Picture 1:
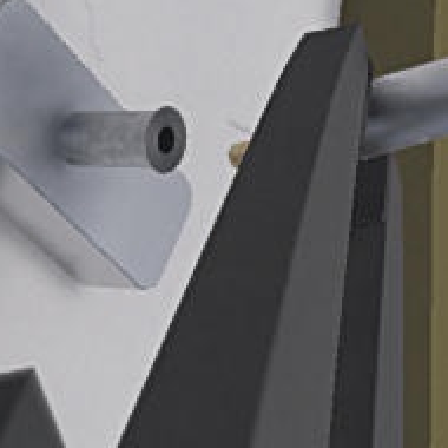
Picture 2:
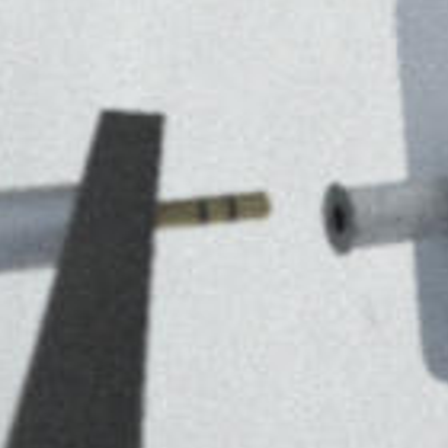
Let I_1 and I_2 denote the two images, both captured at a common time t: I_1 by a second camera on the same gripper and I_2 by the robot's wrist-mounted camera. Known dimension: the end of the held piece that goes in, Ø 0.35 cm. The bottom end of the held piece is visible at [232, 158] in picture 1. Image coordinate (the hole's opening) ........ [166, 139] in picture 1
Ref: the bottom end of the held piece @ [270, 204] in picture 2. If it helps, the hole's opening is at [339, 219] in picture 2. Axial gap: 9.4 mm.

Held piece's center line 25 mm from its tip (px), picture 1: [405, 108]
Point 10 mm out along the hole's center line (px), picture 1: [228, 141]
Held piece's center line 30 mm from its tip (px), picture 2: [16, 229]
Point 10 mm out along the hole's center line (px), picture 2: [264, 228]
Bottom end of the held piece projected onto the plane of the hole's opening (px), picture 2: [340, 195]
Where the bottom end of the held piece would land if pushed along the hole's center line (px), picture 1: [174, 157]
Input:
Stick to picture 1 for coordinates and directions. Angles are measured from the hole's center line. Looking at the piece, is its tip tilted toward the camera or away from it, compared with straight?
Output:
toward
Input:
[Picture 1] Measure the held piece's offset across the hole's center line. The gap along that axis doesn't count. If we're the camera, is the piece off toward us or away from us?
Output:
away from us
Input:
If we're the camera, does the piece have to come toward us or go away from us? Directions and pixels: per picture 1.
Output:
toward us
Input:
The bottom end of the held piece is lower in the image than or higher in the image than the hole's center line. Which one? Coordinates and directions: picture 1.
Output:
Lower
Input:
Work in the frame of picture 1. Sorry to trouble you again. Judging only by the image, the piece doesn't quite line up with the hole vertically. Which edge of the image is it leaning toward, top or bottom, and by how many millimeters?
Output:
Bottom, 2.3 mm
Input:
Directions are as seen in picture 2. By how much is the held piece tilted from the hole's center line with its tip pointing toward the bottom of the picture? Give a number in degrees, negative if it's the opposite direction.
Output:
1
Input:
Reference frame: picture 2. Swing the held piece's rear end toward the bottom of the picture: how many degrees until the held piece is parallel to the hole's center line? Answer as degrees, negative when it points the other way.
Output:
1
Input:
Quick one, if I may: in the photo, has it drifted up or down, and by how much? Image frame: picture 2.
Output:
Up, 2.8 mm
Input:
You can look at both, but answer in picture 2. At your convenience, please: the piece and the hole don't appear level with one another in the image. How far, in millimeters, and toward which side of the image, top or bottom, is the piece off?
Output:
Toward the top, 2.8 mm
